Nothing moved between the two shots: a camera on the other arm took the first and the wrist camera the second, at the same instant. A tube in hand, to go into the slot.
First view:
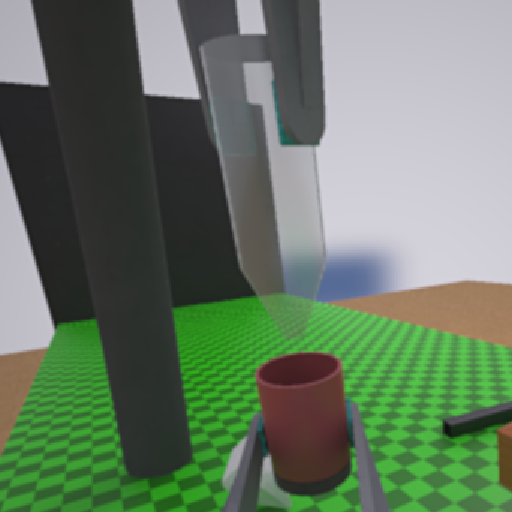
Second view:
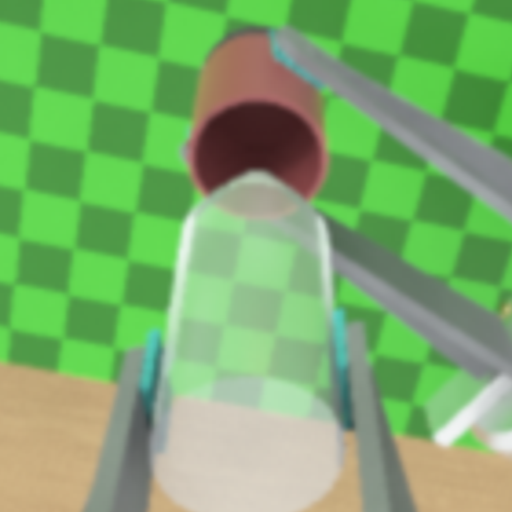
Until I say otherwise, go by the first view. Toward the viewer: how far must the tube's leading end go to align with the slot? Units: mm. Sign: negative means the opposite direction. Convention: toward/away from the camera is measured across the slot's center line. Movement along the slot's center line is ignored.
0.0
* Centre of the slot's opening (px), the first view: [299, 368]
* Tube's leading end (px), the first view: [294, 335]
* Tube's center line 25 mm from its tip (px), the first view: [283, 260]
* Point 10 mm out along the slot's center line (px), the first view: [295, 341]
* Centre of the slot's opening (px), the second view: [258, 159]
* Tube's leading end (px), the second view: [257, 185]
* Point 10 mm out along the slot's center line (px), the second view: [257, 181]
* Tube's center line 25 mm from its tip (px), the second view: [255, 248]
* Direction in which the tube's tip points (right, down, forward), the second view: [-0.10, -0.49, 0.86]
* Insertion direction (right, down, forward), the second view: [-0.10, -0.49, 0.86]
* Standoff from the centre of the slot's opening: 12.0 mm
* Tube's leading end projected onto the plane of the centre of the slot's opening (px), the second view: [258, 159]
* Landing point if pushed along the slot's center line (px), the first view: [299, 368]
